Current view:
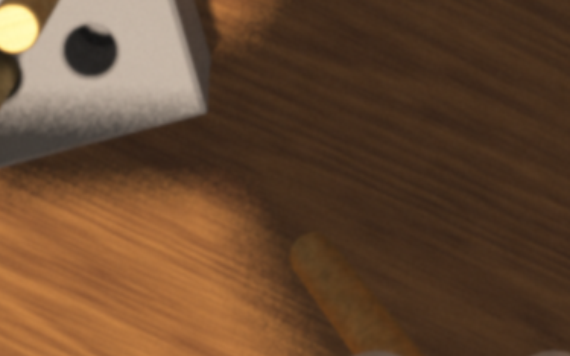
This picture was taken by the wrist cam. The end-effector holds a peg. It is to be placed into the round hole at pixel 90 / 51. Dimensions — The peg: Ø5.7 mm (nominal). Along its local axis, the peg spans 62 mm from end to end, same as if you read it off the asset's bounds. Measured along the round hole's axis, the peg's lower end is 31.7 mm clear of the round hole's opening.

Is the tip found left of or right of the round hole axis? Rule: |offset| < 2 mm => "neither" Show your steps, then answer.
Tip at [311, 254], round hole at [90, 51]
Gap along the axis ≈ 31.7 mm
Pushed straight in, it lands at [300, 169]
Its miss has a component of 220.3 px right
Scale that way ≈ 7.05 px/mm
Offset = 220.3 / 7.05 = 31.2 mm
Final answer: right
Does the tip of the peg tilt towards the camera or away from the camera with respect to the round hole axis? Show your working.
Tip at [311, 254]
20 mm back along its center line: [362, 321]
If it were straight, that would be at [321, 325]
The difference has a component of 5.6 px towards the camera
At about 8.65 px/mm, that's 5.6 / 8.65 = 0.6 mm
Its rear end leans asin(0.6 / 20) = 2° that way, so its tip points away from the camera
Final answer: away
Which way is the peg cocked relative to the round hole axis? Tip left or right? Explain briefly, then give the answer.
Tip at [311, 254]
20 mm back along its center line: [362, 321]
If it were straight, that would be at [321, 325]
The difference has a component of 41.0 px right
At about 9.24 px/mm, that's 41.0 / 9.24 = 4.4 mm
Its rear end leans asin(4.4 / 20) = 13° that way, so its tip points left
Final answer: left
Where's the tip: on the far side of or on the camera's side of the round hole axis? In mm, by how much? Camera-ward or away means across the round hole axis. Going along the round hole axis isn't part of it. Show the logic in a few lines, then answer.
Tip at [311, 254], round hole at [90, 51]
Gap along the axis ≈ 31.7 mm
Pushed straight in, it lands at [300, 169]
Its miss has a component of 98.1 px away from the camera
Scale that way ≈ 6.78 px/mm
Offset = 98.1 / 6.78 = 14.5 mm
Final answer: 14.5 mm to the far side
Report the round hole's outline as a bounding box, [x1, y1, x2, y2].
[63, 25, 116, 77]
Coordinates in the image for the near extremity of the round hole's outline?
[92, 25]
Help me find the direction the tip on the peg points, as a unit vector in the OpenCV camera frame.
[-0.22, -0.19, 0.96]
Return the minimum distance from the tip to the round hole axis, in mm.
34.4
